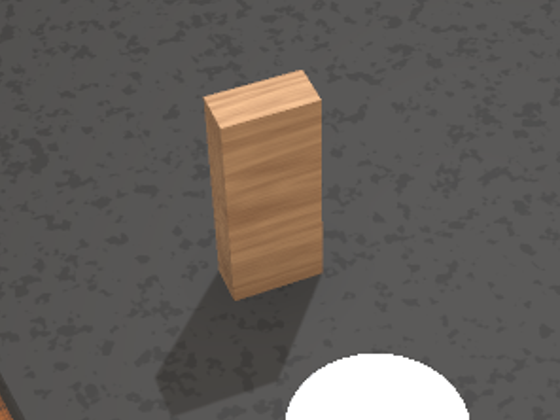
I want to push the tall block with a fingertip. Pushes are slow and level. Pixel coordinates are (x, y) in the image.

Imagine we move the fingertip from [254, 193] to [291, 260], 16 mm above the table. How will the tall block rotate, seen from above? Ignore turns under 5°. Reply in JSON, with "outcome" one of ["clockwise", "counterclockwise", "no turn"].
{"outcome": "clockwise"}
